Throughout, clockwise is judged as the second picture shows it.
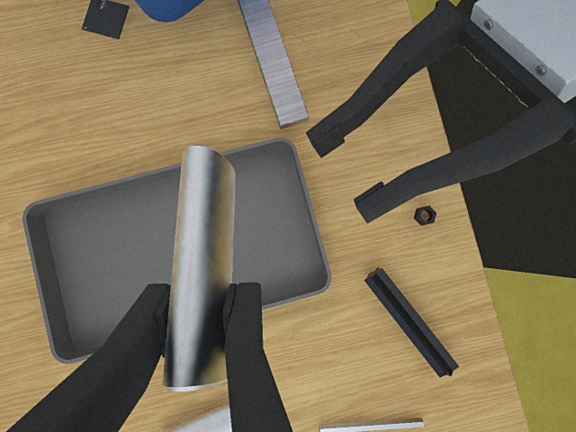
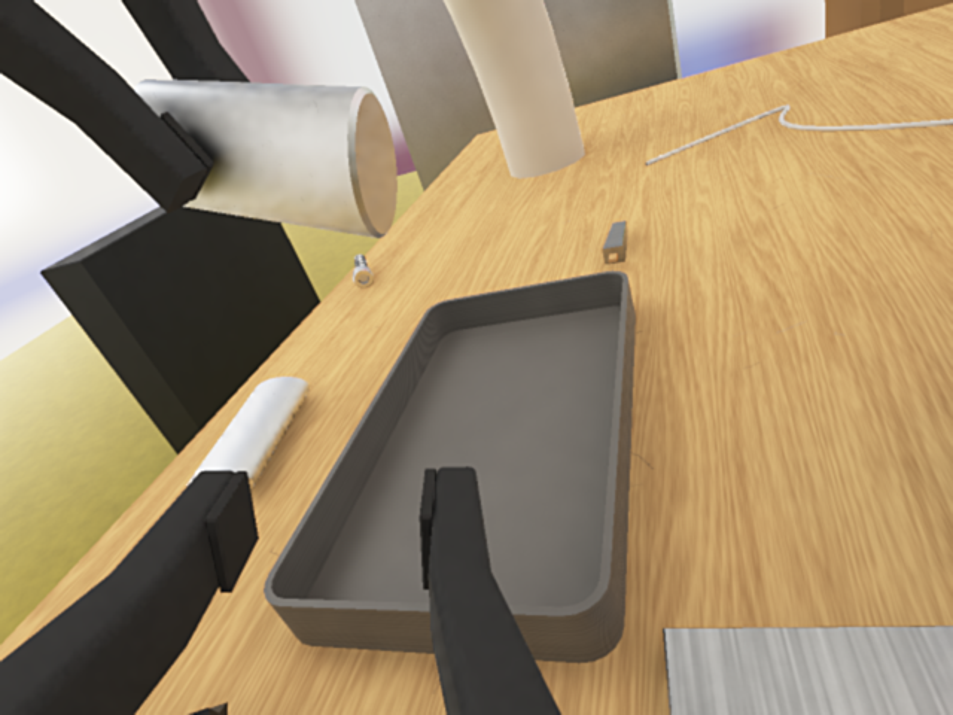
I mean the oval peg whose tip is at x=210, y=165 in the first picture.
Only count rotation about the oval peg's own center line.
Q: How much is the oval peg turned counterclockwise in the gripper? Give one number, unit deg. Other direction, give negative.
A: -6
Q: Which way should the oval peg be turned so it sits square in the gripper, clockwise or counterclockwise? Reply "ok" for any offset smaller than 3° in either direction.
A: counterclockwise
